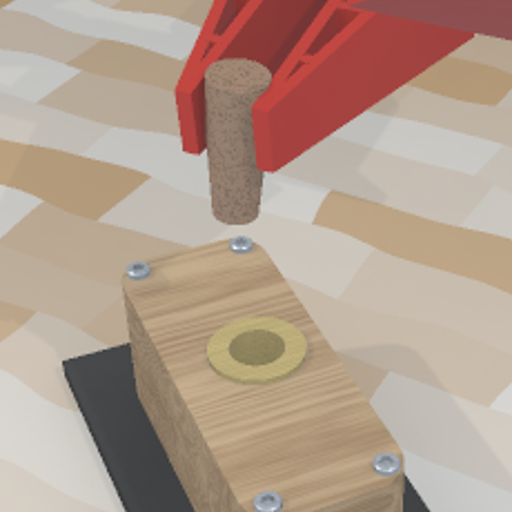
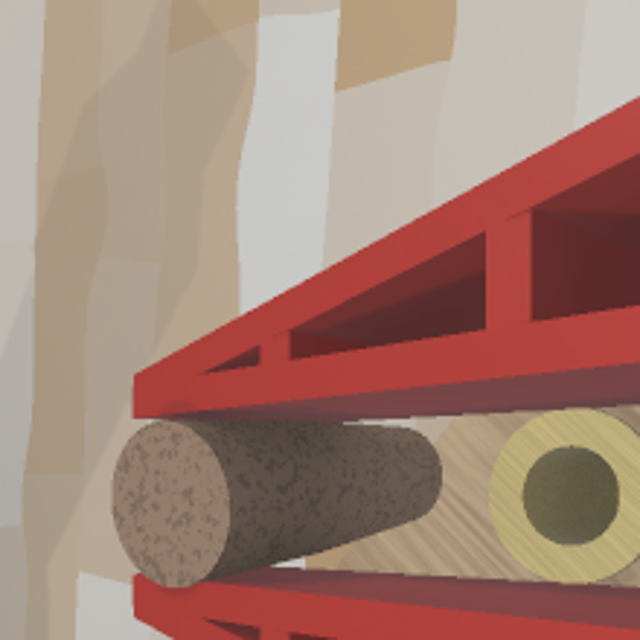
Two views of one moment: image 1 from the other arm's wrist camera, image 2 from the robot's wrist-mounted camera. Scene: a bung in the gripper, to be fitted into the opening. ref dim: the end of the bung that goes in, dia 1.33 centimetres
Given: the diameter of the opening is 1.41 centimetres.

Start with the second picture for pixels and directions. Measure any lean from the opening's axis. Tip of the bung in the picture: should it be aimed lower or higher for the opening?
lower
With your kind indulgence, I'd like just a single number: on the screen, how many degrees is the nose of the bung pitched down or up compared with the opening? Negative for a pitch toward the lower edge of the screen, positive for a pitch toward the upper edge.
+5°
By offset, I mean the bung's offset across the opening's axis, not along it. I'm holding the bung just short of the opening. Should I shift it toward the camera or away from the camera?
I should shift it toward the camera.
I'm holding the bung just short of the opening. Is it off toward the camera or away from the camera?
It's off away from the camera.
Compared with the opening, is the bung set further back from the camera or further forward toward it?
Further back
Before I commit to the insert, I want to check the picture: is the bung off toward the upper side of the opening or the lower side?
It's off toward the upper side in the picture.
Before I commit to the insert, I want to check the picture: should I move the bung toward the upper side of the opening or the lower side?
Move it toward the lower side in the picture.
